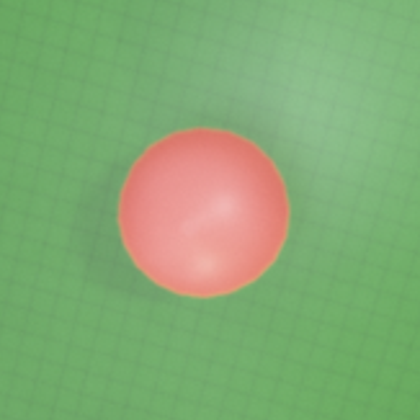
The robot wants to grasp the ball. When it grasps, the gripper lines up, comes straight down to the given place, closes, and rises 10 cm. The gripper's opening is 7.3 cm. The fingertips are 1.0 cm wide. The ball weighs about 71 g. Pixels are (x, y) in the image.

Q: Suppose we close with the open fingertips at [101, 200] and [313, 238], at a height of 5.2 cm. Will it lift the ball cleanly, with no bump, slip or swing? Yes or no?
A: No
